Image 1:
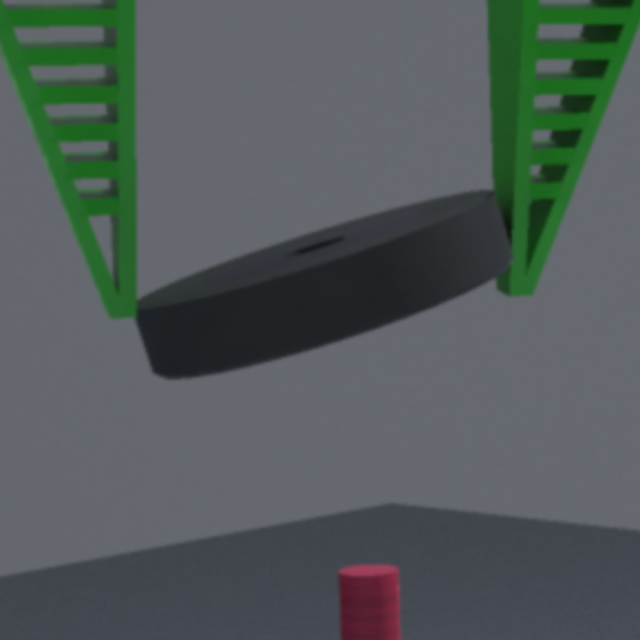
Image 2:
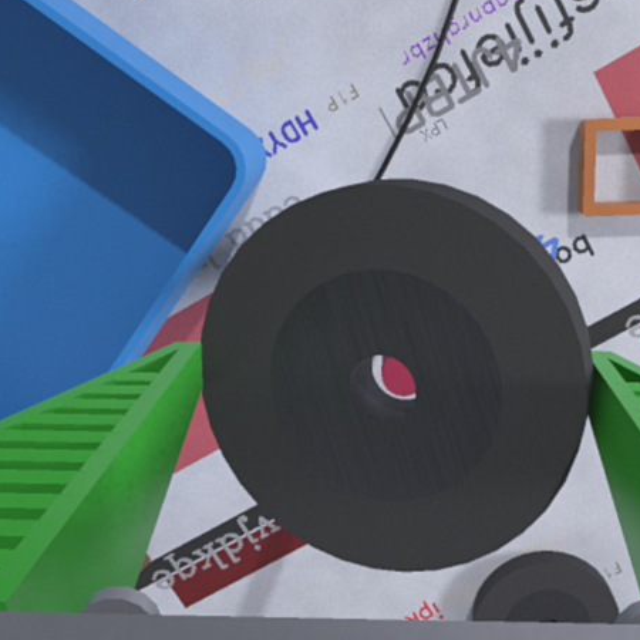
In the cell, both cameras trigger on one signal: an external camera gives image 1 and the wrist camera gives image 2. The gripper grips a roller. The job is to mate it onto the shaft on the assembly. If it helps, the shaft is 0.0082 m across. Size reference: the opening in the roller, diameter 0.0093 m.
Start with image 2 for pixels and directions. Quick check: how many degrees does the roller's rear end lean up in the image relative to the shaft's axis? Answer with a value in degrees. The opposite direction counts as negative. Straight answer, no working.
0
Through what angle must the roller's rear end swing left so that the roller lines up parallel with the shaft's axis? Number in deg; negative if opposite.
-17
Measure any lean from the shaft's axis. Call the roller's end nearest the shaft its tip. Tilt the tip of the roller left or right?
Left
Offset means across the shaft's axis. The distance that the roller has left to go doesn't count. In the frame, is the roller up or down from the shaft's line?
It's up from the line in the frame.
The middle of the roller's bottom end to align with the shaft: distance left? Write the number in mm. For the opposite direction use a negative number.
-0.9
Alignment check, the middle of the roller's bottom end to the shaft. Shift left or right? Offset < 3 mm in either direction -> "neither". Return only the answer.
neither
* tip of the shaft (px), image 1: x=368, y=570
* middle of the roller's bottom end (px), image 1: x=336, y=316
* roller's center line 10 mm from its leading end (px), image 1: x=315, y=249
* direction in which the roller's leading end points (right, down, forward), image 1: [0.29, 0.95, 0.12]
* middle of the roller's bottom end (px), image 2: x=402, y=368
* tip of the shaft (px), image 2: x=403, y=375
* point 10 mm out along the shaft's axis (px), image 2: x=405, y=391
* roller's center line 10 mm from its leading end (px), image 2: x=382, y=388
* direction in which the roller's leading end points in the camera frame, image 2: [0.28, -0.27, 0.92]
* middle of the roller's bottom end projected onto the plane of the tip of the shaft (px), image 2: x=399, y=315
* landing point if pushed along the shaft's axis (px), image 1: x=342, y=557
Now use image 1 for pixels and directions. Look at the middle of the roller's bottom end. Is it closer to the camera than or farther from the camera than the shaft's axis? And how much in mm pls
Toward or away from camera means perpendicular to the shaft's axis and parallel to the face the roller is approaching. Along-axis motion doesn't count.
10.5 mm farther
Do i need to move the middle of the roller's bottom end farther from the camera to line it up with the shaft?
no
